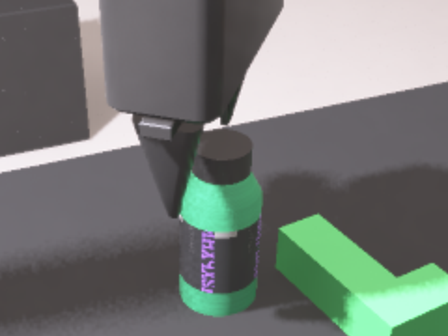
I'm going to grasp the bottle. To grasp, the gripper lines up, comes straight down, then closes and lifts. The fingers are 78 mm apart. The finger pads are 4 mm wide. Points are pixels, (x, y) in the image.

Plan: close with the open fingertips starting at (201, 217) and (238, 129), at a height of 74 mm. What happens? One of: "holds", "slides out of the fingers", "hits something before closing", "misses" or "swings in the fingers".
holds
